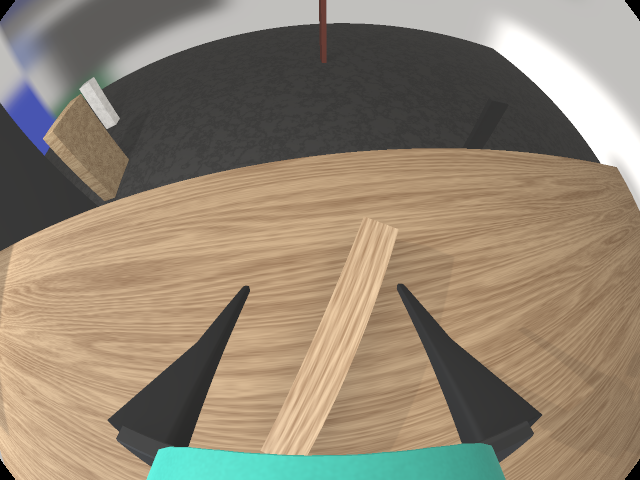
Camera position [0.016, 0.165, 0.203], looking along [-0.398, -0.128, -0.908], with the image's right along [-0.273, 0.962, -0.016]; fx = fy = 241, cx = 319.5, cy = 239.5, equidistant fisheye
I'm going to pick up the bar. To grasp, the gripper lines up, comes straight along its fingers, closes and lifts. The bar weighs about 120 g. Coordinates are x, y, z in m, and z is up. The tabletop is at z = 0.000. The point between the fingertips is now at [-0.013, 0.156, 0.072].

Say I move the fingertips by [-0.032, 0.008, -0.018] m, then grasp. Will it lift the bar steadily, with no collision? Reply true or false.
false

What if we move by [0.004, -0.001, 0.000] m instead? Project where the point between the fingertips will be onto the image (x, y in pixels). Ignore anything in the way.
[320, 295]

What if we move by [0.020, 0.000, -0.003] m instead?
[313, 324]

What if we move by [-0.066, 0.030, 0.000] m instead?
[393, 205]

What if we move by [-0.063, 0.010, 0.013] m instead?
[367, 188]

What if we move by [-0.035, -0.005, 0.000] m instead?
[331, 231]

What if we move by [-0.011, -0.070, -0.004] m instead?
[223, 243]

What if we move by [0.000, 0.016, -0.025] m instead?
[347, 303]

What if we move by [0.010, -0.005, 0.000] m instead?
[309, 304]
